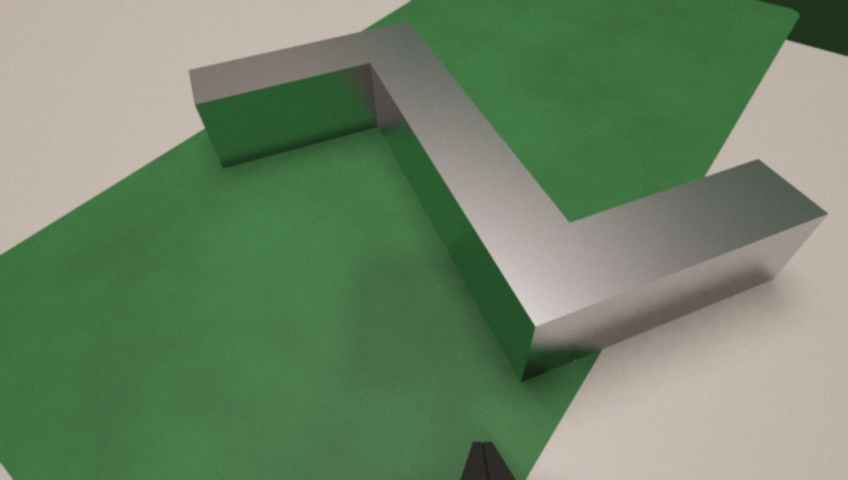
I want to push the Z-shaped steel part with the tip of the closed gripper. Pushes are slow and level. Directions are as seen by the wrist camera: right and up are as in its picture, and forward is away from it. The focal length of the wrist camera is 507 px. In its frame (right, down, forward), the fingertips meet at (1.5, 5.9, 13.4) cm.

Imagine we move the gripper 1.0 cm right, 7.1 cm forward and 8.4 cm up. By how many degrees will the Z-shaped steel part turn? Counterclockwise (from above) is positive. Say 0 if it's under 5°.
18

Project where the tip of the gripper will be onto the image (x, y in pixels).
(487, 176)

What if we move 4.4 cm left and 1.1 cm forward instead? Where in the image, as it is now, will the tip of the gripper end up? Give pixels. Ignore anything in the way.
(322, 445)
